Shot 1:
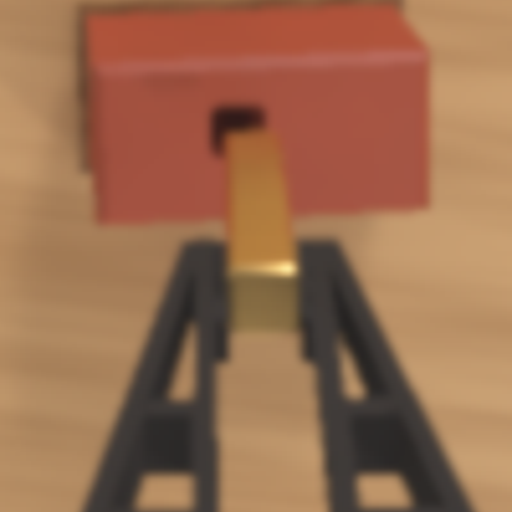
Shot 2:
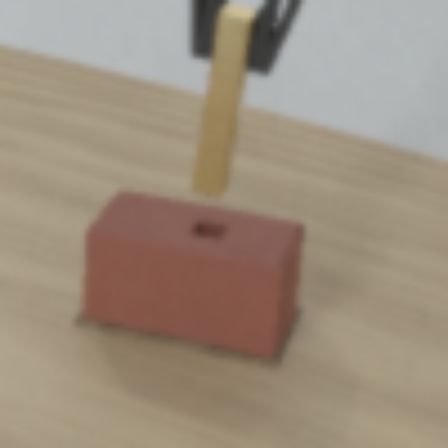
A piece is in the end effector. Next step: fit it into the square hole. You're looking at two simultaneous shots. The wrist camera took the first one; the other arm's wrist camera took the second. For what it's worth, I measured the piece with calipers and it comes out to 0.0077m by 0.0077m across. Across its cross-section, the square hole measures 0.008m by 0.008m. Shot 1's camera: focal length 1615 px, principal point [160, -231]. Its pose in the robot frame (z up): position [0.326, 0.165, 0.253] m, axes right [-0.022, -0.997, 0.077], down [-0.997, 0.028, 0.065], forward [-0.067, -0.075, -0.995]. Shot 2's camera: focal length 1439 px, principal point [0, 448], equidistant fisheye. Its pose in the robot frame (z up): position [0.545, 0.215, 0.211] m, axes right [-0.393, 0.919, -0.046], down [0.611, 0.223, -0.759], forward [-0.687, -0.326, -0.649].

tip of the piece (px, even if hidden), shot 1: [252, 158]
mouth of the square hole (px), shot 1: [238, 131]
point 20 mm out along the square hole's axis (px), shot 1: [257, 186]
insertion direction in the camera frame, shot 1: [-0.08, -0.14, 0.99]
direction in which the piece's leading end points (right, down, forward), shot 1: [0.03, -0.10, 0.99]
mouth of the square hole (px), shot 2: [209, 229]
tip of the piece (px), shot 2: [209, 189]
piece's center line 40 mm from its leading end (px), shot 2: [234, 37]
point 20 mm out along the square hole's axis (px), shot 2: [214, 155]
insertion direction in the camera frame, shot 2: [0.02, 0.80, 0.60]
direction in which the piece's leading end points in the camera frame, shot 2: [-0.06, 0.75, 0.66]
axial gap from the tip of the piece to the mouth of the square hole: 11 mm
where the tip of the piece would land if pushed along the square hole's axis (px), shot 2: [206, 230]
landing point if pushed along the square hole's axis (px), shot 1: [242, 129]

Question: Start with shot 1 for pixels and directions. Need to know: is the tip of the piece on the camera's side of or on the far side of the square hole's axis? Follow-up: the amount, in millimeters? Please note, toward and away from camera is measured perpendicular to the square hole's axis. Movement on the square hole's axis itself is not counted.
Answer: 0 mm

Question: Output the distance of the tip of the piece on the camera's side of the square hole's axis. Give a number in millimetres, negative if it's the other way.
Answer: 0

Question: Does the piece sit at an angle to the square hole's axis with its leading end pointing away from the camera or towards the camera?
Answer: away

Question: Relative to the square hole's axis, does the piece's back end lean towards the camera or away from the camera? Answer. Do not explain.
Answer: towards

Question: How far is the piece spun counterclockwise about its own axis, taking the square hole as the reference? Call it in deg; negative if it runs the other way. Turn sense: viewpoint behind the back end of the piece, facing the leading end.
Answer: 0

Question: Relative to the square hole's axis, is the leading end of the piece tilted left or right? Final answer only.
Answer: right

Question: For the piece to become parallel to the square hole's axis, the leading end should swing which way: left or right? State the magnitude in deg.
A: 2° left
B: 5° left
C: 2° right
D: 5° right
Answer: B
